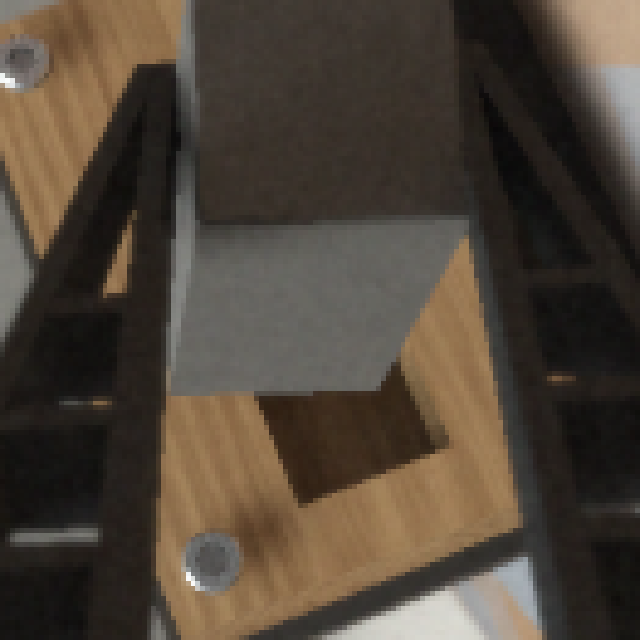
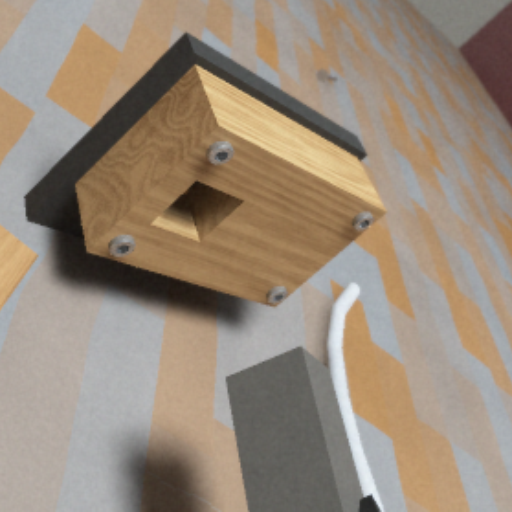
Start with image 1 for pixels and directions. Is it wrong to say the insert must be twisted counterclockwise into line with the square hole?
No

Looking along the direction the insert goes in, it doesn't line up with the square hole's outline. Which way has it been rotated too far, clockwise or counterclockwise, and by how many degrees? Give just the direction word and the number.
clockwise 19

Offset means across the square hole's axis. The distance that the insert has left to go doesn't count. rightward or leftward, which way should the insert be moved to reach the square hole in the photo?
rightward

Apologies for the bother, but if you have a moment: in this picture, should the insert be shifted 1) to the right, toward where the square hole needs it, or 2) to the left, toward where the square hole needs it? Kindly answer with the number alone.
1

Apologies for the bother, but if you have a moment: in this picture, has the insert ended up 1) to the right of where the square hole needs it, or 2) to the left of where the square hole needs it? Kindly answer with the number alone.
2

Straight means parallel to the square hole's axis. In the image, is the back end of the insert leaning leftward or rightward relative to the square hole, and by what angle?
Rightward, 7°

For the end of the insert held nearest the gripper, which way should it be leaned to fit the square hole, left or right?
left

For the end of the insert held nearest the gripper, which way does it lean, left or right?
right

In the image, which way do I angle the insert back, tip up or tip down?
Tip up

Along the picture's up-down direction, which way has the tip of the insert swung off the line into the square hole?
Downward
